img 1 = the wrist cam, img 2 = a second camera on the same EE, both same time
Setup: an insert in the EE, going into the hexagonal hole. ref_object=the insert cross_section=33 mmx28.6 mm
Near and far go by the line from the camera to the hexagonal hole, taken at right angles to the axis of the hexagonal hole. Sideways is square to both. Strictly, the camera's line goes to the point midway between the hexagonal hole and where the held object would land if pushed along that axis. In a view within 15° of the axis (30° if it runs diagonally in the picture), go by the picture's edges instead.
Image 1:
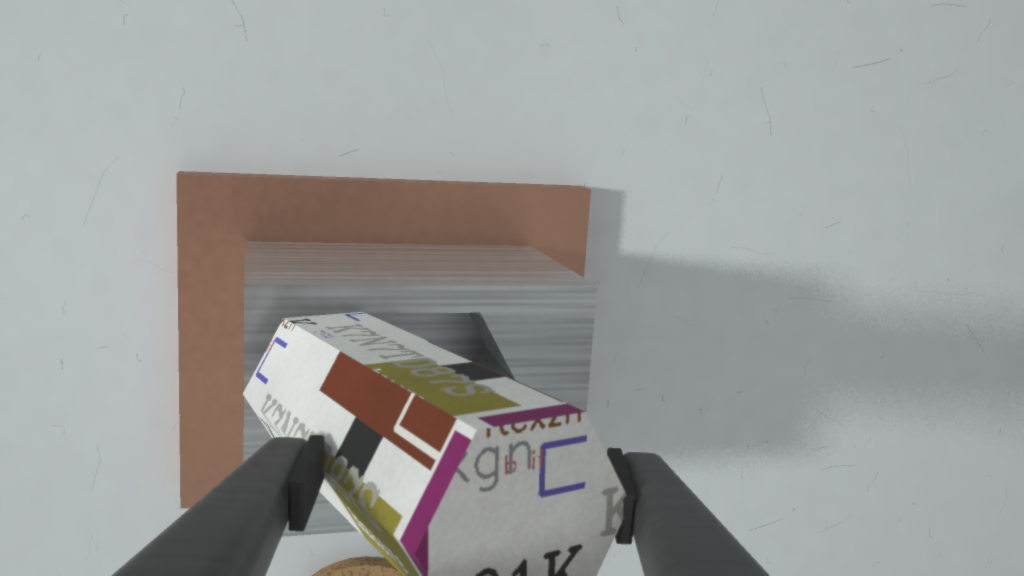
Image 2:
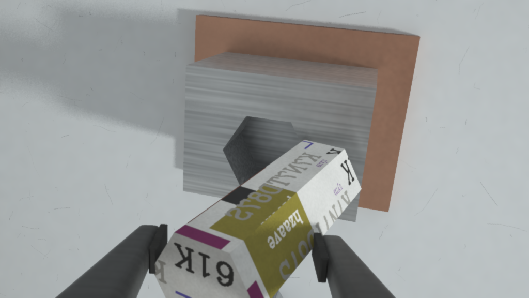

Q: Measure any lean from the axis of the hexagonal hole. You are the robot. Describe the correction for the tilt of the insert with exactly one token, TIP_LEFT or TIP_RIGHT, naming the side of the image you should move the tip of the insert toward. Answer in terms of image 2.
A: TIP_LEFT

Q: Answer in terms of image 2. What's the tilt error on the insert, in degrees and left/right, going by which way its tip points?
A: 12.9° right

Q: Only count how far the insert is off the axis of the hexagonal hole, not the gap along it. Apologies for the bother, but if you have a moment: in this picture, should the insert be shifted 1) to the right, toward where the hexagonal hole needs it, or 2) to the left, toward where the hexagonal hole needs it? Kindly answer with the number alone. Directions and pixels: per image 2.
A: 2

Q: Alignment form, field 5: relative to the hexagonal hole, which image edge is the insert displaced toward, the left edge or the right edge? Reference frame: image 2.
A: Right edge

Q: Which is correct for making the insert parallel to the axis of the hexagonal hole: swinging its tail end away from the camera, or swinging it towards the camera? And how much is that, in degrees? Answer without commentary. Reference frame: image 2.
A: Towards, 9.0 deg

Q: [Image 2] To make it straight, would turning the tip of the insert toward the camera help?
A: No
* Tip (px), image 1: (324, 383)
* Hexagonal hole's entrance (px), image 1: (435, 384)
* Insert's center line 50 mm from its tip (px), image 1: (433, 459)
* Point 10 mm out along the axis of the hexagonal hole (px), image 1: (444, 399)
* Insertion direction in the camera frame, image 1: [-0.27, -0.21, 0.94]
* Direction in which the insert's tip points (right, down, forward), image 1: [-0.52, -0.14, 0.85]
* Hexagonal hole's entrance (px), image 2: (265, 156)
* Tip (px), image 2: (320, 178)
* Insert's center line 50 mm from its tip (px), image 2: (257, 238)
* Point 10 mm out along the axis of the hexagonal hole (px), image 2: (259, 164)
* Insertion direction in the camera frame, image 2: [0.24, -0.29, 0.93]
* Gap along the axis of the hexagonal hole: 6.4 mm
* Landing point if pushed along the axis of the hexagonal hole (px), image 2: (322, 172)
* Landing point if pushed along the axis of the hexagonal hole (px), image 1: (322, 374)
